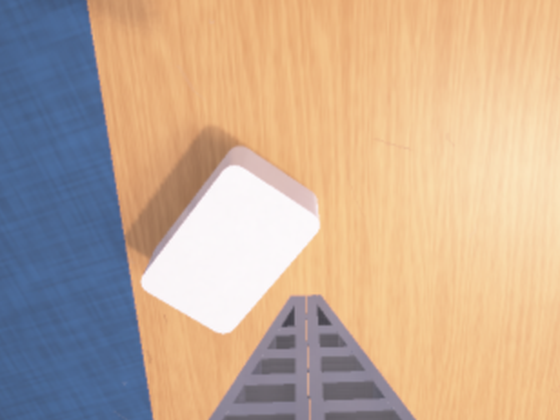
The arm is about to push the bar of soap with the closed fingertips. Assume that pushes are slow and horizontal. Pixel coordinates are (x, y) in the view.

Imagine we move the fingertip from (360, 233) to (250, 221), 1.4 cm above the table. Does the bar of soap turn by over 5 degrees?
Yes.
